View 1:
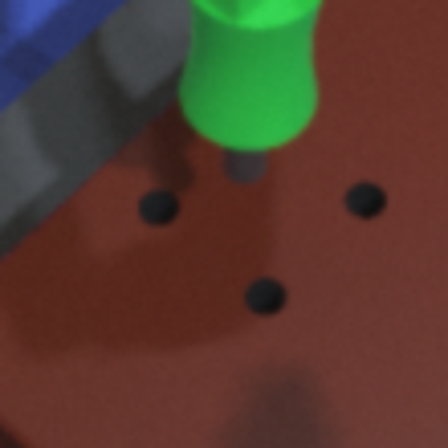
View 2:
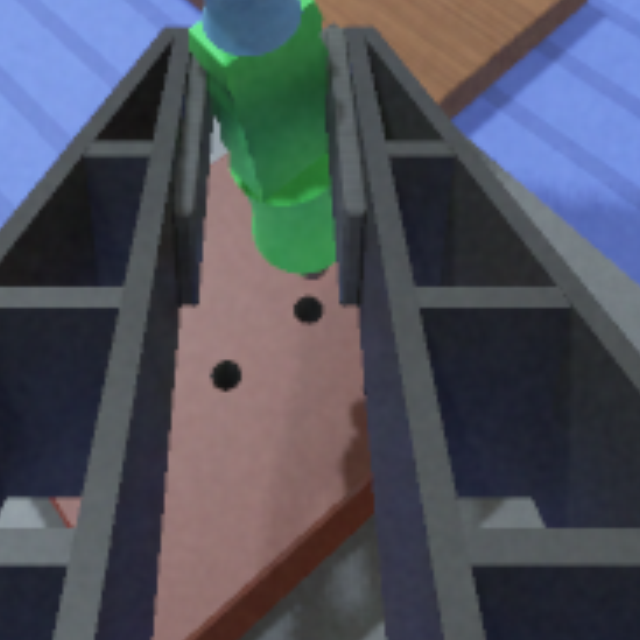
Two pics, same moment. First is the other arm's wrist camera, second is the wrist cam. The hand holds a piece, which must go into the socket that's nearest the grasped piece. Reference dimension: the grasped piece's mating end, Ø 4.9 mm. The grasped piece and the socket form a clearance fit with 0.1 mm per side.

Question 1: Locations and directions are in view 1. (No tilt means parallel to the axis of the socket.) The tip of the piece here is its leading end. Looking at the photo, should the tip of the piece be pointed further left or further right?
It should be pointed further right.
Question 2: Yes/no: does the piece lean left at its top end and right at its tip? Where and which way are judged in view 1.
no
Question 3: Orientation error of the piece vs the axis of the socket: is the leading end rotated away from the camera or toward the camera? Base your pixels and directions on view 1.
Toward
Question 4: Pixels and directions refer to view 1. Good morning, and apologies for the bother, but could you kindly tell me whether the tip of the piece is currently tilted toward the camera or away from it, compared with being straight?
Toward
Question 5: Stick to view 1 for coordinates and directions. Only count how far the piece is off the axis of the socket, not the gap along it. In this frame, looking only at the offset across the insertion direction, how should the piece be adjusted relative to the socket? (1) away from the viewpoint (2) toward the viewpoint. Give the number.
2
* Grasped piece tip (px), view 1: (243, 166)
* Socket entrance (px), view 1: (265, 296)
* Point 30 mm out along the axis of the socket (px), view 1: (260, 171)
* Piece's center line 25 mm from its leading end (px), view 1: (252, 24)
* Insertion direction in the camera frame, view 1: [-0.01, 0.41, 0.91]
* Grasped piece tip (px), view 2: (312, 264)
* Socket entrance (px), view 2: (308, 310)
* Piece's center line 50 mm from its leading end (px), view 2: (267, 80)
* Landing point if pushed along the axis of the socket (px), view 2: (317, 333)
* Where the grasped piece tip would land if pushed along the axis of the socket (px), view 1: (249, 267)
